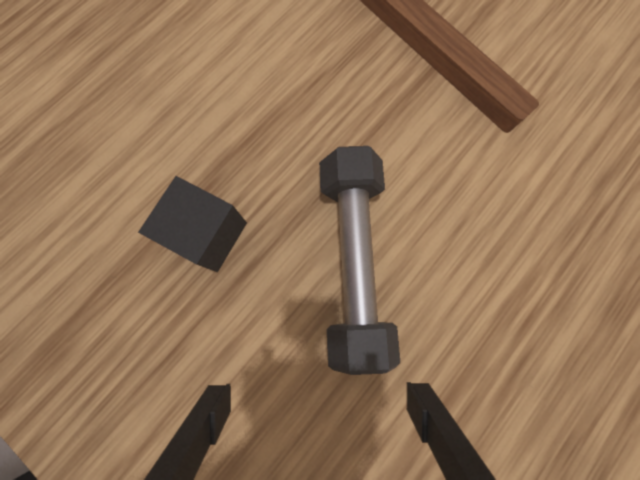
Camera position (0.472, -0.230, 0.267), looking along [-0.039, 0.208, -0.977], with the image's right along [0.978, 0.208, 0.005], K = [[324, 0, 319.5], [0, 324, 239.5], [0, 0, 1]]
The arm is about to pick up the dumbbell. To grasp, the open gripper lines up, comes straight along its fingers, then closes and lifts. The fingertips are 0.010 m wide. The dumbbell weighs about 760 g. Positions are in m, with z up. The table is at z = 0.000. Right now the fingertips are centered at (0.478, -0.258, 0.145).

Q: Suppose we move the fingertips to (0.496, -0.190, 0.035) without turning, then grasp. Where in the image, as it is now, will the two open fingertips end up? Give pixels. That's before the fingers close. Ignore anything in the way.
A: (320, 262) and (404, 261)

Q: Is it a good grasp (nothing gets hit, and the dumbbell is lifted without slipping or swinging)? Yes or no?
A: No
